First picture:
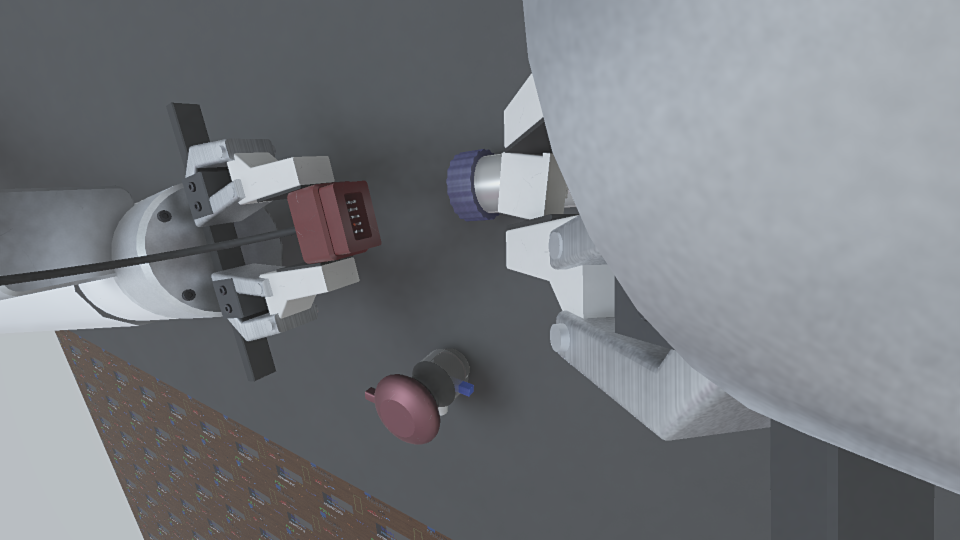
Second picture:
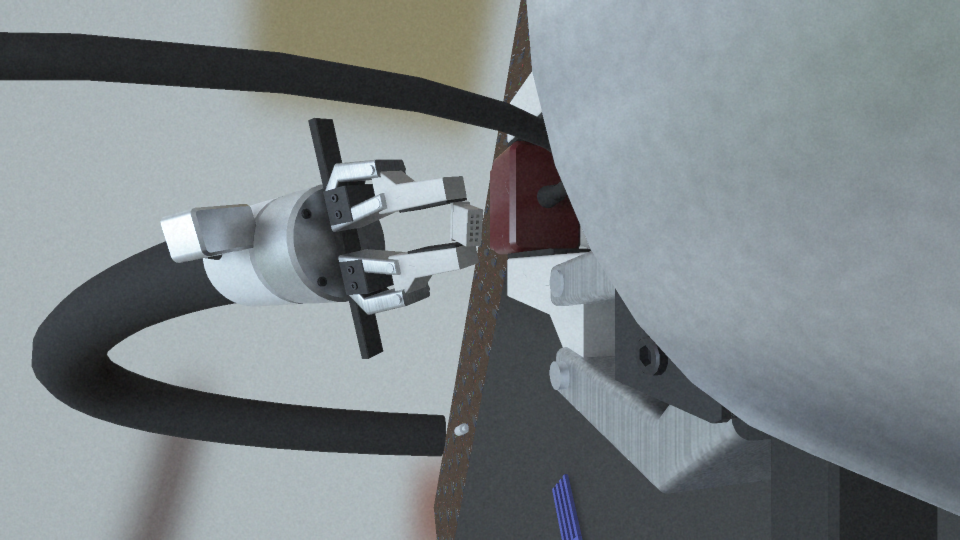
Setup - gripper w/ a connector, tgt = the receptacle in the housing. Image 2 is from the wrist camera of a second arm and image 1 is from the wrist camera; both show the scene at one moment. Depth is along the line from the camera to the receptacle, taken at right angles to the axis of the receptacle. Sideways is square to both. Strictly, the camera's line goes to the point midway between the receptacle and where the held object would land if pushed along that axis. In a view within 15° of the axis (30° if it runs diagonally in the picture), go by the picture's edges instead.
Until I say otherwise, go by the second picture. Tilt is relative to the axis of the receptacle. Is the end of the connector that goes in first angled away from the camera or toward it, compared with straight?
away
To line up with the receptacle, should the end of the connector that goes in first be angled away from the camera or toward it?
toward
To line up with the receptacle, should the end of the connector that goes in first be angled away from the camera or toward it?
toward
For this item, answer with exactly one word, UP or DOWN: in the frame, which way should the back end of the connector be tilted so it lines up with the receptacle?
DOWN
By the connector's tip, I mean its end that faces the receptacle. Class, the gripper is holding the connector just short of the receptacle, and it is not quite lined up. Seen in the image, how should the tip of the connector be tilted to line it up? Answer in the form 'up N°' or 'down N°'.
up 20.9°
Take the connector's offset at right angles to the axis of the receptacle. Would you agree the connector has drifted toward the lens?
No
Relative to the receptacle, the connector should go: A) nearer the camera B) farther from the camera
A
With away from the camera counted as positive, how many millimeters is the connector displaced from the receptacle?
1.7 mm
